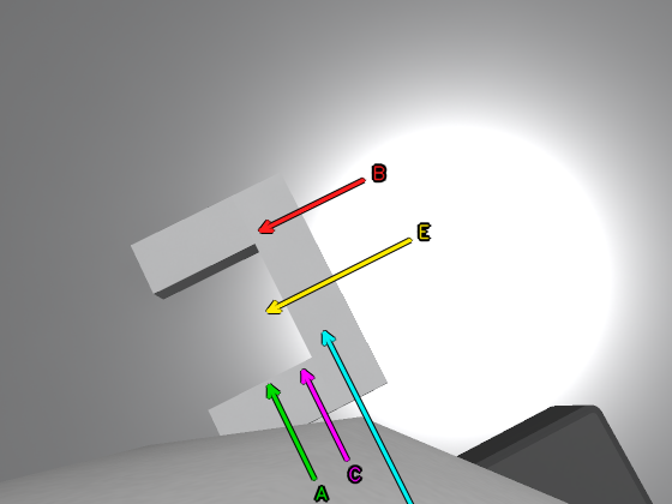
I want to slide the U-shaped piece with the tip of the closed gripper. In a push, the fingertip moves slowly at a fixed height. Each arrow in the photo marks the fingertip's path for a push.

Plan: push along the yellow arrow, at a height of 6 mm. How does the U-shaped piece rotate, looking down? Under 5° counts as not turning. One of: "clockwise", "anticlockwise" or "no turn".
no turn
